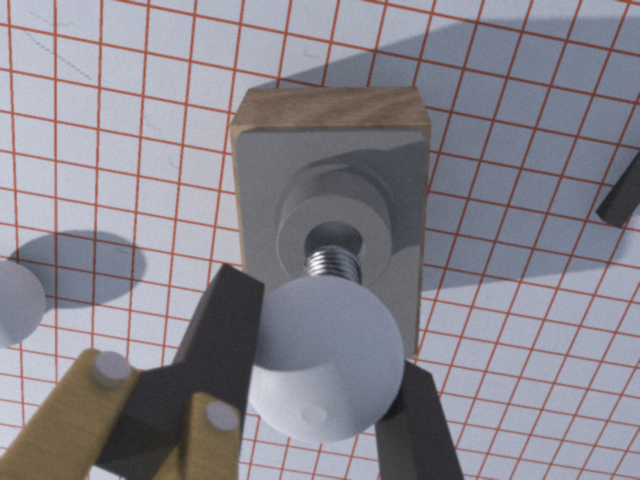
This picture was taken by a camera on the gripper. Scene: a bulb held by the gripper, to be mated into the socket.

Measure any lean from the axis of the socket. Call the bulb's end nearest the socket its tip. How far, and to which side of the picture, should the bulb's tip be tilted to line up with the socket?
3.0° to the left
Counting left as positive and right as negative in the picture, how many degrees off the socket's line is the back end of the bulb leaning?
3.0°
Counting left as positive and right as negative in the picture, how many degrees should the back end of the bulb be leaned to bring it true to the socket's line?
-3.0°
